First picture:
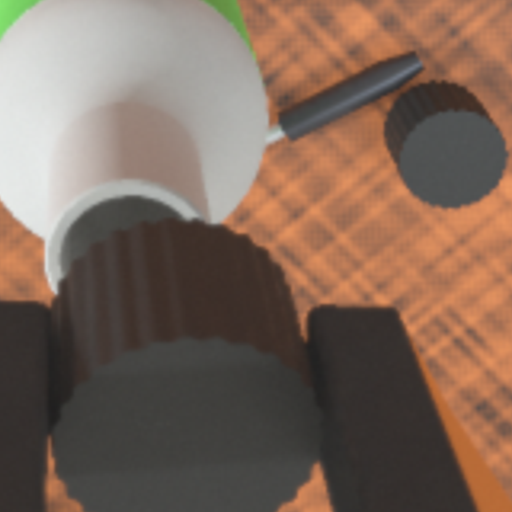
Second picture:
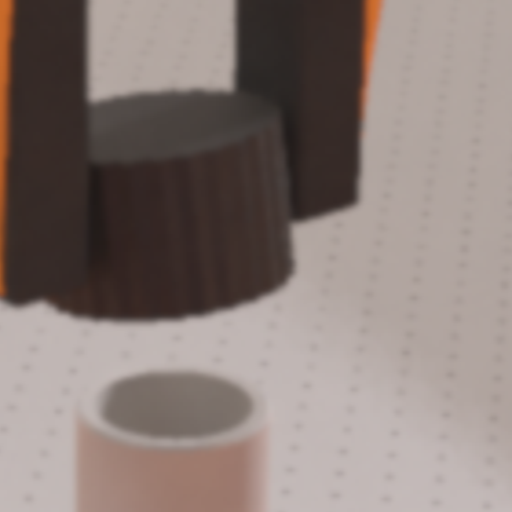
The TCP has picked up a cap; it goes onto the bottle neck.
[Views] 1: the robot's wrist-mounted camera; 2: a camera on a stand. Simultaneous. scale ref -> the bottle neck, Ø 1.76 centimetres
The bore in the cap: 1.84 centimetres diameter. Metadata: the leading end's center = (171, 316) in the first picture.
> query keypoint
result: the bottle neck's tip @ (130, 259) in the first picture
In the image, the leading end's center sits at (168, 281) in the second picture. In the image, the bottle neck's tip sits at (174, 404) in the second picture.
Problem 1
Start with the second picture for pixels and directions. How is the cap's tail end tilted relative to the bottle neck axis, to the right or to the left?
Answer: left

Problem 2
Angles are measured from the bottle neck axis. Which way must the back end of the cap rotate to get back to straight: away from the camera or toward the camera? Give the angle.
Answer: Toward the camera, 5°

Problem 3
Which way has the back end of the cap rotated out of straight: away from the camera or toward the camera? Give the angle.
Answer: Away from the camera, 5°

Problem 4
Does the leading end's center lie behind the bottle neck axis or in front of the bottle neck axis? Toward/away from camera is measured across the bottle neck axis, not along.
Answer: in front
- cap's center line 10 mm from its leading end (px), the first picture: (183, 403)
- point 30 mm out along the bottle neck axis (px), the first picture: (143, 471)
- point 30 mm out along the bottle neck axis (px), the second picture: (179, 89)
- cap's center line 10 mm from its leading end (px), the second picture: (156, 171)
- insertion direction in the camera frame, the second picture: [-0.02, 0.91, 0.42]
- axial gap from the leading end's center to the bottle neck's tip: 14 mm
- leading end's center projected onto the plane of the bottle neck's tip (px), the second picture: (166, 424)
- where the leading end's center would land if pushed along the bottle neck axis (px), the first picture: (162, 234)
